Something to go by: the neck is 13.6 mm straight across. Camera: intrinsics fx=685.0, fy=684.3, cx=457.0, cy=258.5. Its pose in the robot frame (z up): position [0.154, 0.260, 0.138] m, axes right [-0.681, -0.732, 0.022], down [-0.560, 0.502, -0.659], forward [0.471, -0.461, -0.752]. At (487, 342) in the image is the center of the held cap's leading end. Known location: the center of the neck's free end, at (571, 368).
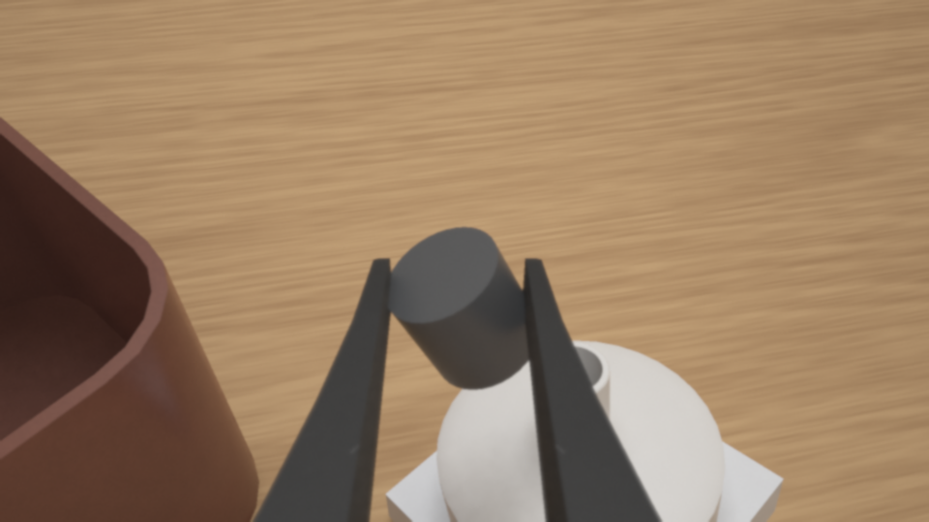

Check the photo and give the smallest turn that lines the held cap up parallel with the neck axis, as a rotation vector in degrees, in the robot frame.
[15, -8, -4]
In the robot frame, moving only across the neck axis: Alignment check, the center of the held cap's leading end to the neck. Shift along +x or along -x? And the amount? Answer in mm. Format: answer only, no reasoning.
5 mm -x
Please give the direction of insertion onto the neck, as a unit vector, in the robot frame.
[-0.24, 0.00, -0.97]
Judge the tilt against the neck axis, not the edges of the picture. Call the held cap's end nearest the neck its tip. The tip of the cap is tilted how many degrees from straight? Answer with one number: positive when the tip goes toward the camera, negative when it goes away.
-5.0°
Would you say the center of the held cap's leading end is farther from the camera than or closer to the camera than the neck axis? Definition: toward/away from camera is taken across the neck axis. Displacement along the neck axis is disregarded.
closer
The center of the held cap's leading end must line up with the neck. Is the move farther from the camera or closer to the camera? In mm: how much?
5 mm farther
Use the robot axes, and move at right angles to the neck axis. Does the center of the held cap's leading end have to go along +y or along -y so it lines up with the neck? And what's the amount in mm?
14 mm -y
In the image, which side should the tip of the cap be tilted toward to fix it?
Left
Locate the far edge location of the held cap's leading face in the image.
(484, 301)
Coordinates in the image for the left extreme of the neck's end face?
(533, 372)
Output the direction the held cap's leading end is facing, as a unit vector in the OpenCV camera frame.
[0.42, 0.65, 0.63]
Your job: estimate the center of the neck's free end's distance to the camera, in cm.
12.7 cm
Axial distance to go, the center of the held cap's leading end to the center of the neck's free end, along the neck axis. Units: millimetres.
14 mm
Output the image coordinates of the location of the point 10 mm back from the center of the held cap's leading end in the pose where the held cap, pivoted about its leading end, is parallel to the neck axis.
(480, 297)
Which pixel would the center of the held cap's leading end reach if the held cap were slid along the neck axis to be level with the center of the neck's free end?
(496, 397)
